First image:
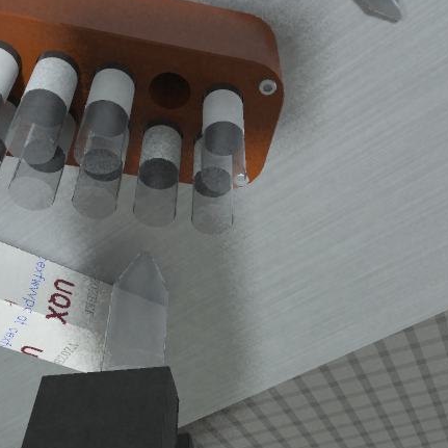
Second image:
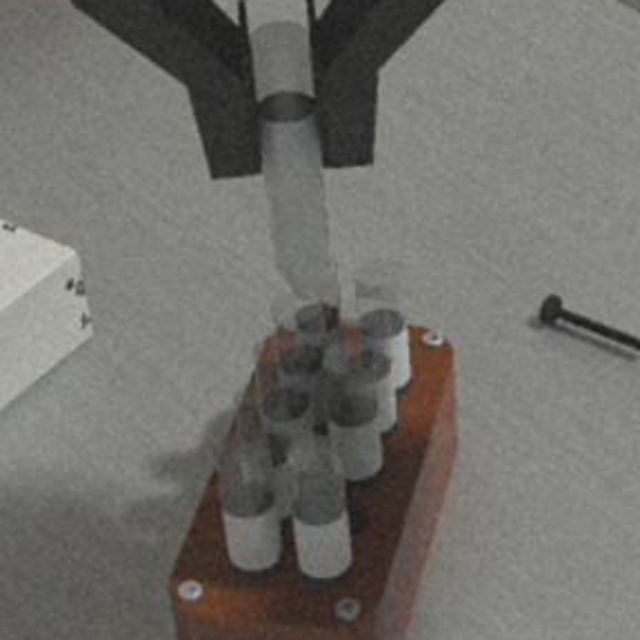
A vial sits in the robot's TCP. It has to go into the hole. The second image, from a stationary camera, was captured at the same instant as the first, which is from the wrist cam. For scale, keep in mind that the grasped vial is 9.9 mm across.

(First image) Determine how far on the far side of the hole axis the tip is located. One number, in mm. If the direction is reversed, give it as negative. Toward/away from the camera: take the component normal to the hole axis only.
+3.0

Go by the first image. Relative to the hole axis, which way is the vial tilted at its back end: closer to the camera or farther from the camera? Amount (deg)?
0 degrees
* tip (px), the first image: (145, 255)
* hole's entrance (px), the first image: (169, 91)
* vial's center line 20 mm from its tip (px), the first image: (134, 343)
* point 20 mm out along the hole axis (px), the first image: (165, 137)
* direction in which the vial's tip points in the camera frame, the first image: [-0.05, -0.70, 0.71]
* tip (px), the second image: (306, 298)
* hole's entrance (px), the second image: (342, 519)
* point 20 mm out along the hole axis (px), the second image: (335, 444)
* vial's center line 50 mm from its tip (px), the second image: (281, 62)
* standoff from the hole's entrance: 54.2 mm
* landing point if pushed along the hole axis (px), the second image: (328, 513)
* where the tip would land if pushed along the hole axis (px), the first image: (163, 100)
